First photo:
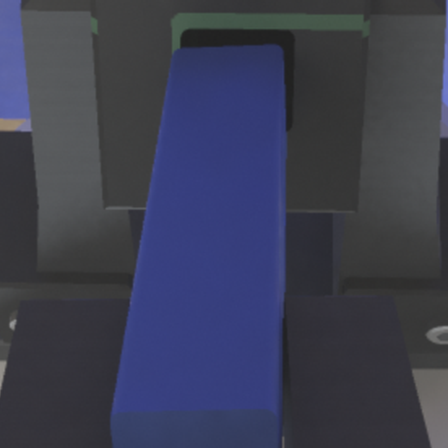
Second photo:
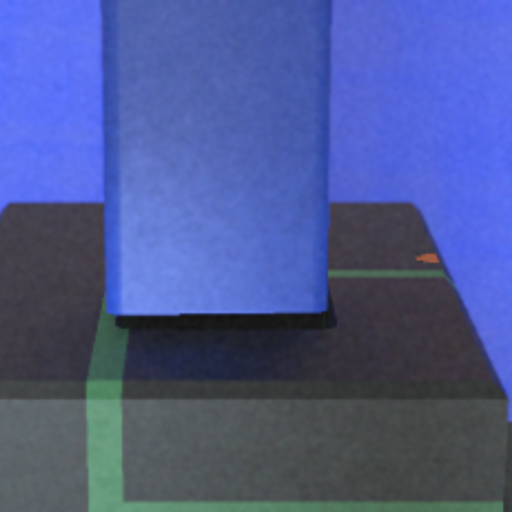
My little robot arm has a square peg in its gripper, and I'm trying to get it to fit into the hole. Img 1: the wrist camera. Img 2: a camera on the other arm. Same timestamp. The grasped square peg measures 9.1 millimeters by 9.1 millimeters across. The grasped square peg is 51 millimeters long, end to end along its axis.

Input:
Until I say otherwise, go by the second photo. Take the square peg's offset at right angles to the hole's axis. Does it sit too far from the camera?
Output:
No.
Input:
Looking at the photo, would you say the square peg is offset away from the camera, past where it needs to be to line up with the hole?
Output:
No
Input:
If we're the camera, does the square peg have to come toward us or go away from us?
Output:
away from us
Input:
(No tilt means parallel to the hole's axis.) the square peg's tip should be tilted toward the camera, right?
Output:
no
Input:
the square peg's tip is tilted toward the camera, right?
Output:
yes
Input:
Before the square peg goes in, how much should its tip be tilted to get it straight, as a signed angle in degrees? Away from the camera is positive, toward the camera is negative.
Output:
+3.9°
